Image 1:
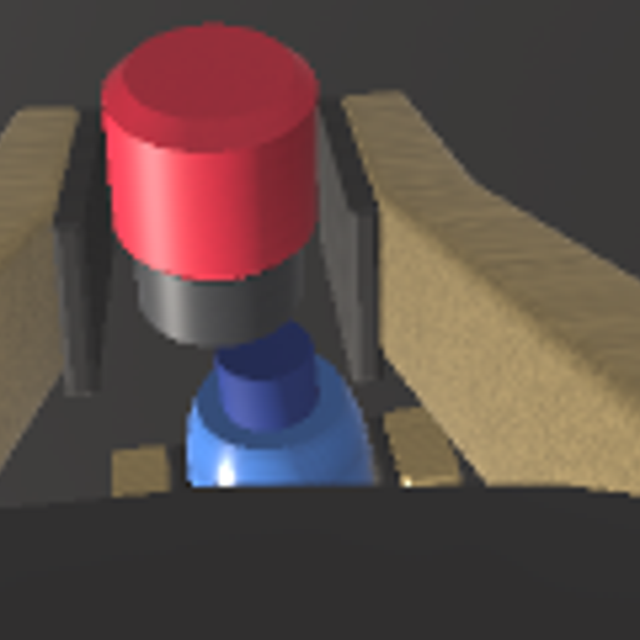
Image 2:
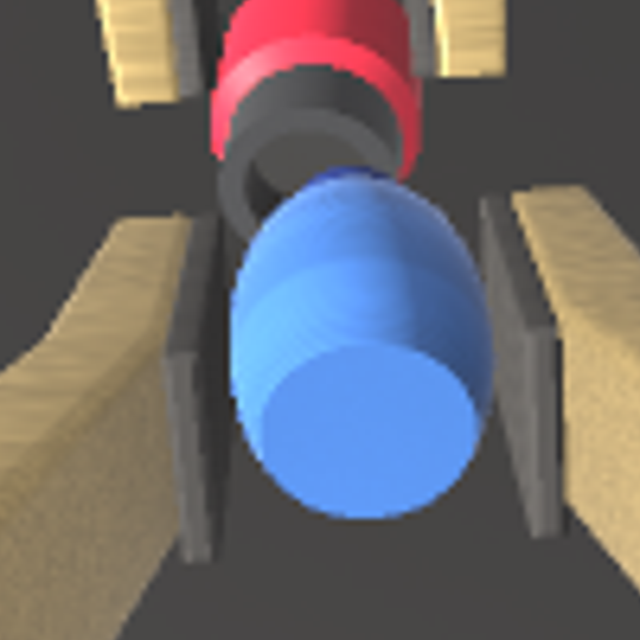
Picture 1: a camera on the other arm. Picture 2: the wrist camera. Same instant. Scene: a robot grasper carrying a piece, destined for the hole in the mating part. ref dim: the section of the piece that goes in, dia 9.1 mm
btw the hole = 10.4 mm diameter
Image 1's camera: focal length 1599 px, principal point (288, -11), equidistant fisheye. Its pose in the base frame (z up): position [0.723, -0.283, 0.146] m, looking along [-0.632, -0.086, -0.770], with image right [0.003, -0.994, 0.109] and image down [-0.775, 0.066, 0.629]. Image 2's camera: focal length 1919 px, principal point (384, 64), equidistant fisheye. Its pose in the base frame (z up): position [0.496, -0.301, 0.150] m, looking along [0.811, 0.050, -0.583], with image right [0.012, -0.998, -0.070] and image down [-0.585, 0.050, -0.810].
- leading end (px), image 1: (263, 347)
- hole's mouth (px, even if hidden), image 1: (219, 291)
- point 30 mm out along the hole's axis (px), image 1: (231, 506)
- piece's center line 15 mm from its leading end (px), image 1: (279, 458)
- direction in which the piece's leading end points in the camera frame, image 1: [-0.09, -0.86, -0.50]
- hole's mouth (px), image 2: (309, 188)
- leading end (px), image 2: (352, 215)
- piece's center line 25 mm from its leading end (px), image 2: (366, 411)
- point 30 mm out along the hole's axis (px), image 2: (284, 425)
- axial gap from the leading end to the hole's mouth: 6.3 mm
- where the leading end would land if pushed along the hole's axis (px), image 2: (354, 172)
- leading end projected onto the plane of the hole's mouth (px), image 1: (262, 297)
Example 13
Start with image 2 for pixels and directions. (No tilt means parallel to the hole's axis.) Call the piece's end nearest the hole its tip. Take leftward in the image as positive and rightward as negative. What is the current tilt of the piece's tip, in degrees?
4°
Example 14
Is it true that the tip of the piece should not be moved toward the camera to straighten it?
No
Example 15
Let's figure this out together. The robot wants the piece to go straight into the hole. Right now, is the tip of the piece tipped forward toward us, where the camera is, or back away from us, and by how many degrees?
Back away from us, 2 degrees.
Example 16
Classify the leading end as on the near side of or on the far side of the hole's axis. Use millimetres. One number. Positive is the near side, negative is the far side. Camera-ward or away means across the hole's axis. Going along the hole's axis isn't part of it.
1.8
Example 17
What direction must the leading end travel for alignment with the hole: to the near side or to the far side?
far side
